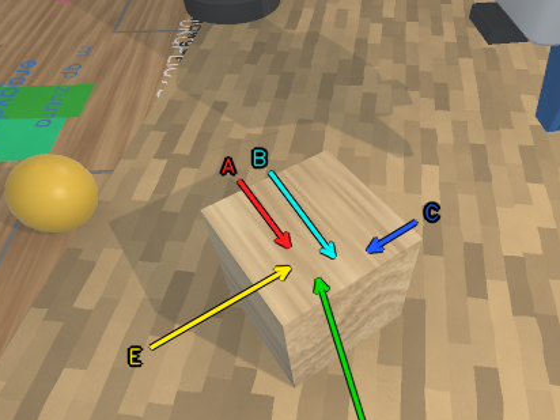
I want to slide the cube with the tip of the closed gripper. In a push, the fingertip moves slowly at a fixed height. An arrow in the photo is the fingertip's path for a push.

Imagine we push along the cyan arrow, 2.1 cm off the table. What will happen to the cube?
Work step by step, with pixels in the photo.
The push goes from (270, 172) to (333, 255).
In the photo, it goes mostly down.
The center of mass is at (311, 268). Projected to the push's height, it's at (311, 279).
The push's line passes right of the center of mass.
Pushing down, right of the center of mass, turns it clockwise.
Answer: It slides, and turns clockwise by about 35° (seen from above).
